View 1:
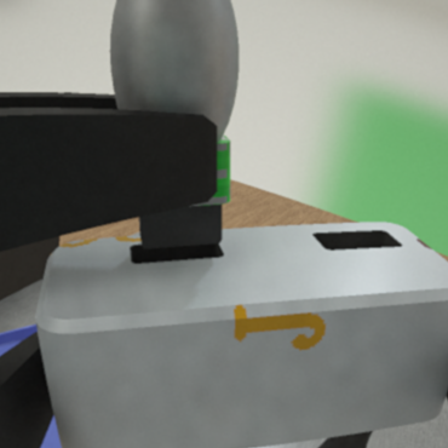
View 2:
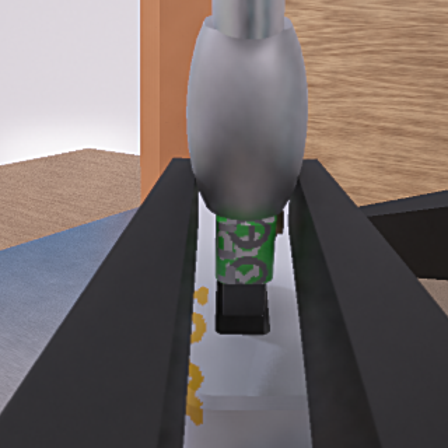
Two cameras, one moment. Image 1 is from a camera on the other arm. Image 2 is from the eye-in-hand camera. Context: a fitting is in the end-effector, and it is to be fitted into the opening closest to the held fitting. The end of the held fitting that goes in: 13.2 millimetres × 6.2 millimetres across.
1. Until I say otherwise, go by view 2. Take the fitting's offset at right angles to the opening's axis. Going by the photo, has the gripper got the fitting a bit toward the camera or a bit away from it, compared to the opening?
A bit away from the camera, 0.8 mm.

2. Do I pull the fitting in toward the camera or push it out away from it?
Pull it in toward the camera, 0.8 mm.

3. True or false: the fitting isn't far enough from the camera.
False
